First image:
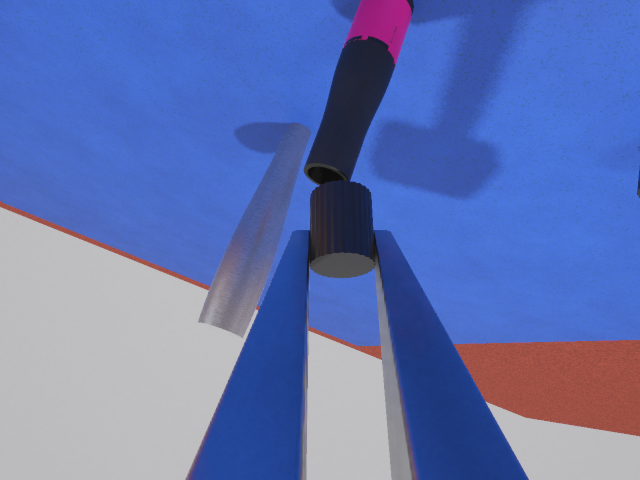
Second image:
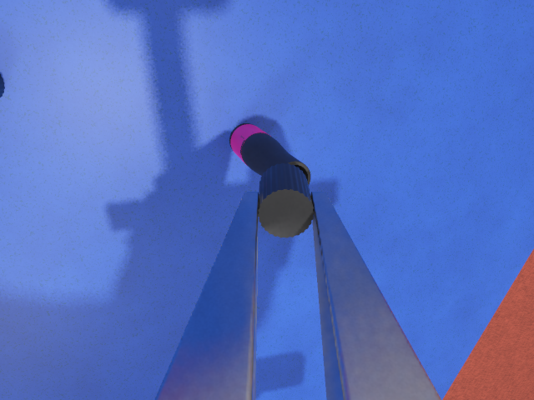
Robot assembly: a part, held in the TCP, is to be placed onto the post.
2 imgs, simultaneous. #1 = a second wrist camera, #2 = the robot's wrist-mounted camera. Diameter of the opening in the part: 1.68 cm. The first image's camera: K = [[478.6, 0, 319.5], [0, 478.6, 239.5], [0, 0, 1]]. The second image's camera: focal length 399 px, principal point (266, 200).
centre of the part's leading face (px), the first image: (340, 197)
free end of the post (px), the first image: (326, 177)
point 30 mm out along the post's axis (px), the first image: (297, 257)
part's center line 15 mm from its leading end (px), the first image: (341, 237)
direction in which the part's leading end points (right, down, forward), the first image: [0.00, -0.90, 0.44]
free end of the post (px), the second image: (293, 179)
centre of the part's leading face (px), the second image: (283, 185)
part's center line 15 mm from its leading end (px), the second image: (284, 202)
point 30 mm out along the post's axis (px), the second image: (323, 204)
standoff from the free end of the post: 5.5 mm
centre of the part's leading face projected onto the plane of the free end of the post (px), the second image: (279, 181)
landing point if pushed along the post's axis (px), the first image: (345, 182)

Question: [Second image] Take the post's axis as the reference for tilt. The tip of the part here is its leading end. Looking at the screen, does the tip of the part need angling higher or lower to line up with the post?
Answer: Lower

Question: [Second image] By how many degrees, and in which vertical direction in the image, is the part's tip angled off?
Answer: 5° up

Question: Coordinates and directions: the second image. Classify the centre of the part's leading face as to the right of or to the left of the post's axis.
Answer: left

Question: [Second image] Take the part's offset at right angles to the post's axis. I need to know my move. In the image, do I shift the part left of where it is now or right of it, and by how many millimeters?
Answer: Right of it, 6.9 mm

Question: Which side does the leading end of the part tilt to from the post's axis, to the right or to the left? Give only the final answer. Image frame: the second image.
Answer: right

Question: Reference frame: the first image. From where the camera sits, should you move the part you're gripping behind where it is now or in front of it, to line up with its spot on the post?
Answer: Behind

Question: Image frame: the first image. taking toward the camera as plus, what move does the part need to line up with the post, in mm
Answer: -1.1 mm
